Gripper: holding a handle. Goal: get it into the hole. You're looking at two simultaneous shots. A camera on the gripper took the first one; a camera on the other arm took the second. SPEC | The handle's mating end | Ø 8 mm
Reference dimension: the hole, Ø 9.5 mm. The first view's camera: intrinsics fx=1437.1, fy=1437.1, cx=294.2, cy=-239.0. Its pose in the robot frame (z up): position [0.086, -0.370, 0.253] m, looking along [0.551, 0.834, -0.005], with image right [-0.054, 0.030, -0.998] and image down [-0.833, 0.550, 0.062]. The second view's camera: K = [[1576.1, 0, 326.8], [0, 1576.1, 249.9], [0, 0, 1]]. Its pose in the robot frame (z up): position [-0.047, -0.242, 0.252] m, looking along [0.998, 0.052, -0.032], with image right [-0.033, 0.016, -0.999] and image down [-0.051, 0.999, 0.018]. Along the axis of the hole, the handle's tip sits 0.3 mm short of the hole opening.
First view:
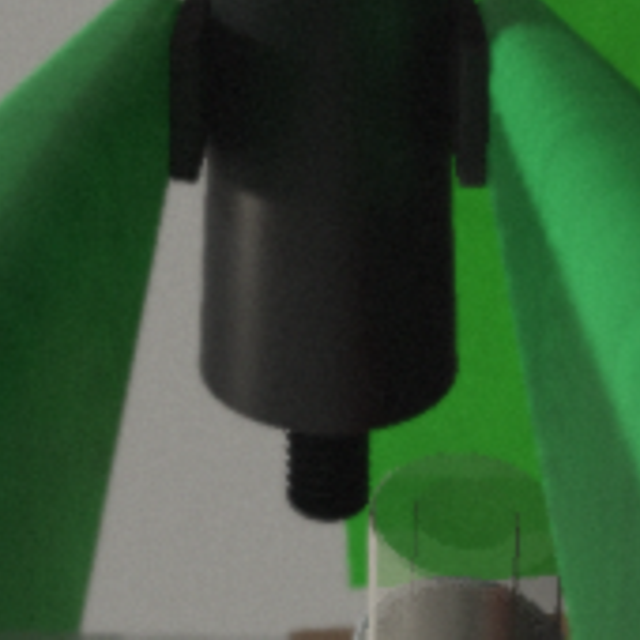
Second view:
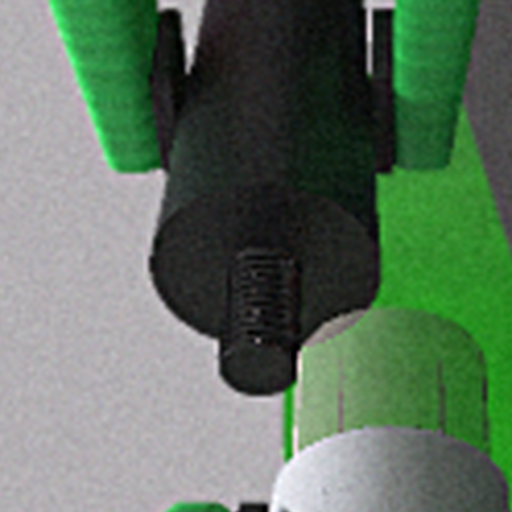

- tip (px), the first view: (327, 497)
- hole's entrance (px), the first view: (466, 512)
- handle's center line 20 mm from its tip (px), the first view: (328, 291)
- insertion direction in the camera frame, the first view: [0.00, 0.99, 0.17]
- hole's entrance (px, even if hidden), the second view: (391, 366)
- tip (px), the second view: (258, 372)
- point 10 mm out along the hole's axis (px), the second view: (391, 287)
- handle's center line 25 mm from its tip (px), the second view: (271, 196)
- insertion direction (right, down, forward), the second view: [-0.03, 0.72, -0.69]
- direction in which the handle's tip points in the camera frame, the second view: [-0.02, 0.69, -0.72]
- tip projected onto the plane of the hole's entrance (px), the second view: (257, 374)
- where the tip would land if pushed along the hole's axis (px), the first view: (327, 500)

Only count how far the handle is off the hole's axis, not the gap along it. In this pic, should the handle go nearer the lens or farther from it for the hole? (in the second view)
Nearer

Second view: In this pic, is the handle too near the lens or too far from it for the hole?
Too far

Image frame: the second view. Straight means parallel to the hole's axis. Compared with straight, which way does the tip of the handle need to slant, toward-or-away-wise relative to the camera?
Away from the camera

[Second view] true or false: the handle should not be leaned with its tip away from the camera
false
